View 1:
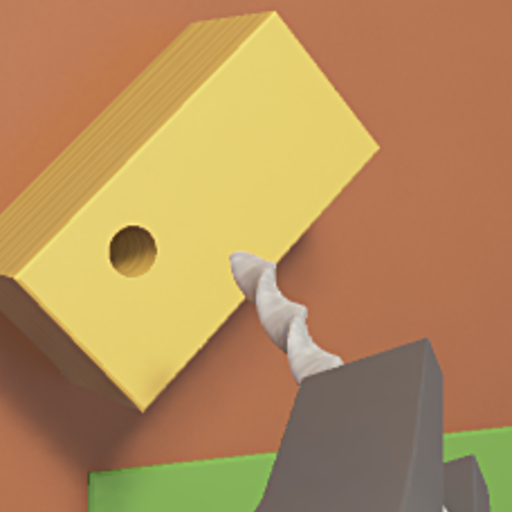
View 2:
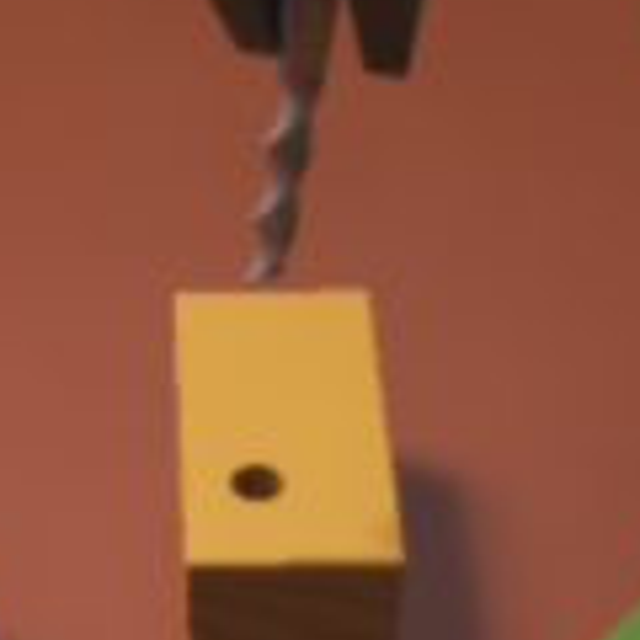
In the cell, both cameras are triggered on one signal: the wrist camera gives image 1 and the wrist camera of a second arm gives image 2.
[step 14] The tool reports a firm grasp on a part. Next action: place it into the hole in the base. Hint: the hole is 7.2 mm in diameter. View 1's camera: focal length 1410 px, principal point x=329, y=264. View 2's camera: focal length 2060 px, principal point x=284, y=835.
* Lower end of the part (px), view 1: x=248, y=262
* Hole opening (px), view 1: x=132, y=251
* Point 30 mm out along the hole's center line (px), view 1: x=234, y=270
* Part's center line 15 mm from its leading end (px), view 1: x=281, y=313
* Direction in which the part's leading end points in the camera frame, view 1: [-0.29, -0.37, 0.88]
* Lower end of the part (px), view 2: x=266, y=273
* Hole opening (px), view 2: x=257, y=483
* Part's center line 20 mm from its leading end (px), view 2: x=284, y=168
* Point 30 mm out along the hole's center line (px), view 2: x=262, y=286
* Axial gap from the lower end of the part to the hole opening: 30.4 mm
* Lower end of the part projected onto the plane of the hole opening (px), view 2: x=261, y=473
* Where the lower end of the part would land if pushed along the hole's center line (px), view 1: x=144, y=244
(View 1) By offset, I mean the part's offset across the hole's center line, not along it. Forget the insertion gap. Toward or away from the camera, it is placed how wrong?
Too far away from the camera
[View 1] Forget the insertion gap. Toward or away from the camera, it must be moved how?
Toward the camera
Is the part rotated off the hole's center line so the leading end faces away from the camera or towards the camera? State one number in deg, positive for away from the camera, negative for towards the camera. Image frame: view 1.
10
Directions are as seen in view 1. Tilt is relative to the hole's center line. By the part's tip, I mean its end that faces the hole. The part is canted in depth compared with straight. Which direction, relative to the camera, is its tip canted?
Away from the camera
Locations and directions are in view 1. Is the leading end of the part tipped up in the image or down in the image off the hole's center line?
Up
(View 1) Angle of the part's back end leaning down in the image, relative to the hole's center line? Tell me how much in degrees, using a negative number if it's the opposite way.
19
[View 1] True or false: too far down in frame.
False
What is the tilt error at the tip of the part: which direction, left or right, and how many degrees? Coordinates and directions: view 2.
Left, 4°
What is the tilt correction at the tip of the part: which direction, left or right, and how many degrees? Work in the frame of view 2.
Right, 4°
